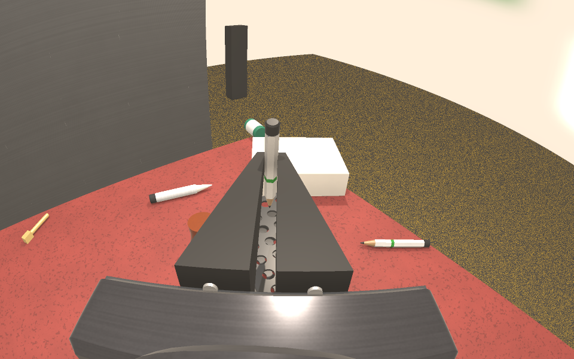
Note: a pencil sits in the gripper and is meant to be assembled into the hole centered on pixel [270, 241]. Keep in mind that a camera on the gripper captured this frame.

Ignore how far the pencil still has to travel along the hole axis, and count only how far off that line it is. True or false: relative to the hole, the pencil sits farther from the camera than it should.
True
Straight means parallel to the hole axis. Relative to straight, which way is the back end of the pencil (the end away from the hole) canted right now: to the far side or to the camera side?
Camera side
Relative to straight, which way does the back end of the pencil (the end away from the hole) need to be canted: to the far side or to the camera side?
Far side
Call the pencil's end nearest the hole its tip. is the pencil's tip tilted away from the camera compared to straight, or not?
yes
